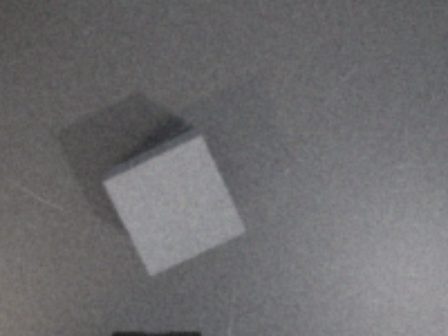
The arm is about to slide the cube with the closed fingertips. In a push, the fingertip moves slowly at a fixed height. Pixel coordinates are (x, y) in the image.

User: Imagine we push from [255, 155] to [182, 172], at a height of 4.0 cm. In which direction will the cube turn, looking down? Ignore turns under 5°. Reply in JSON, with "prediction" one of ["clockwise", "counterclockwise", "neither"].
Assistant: {"prediction": "counterclockwise"}
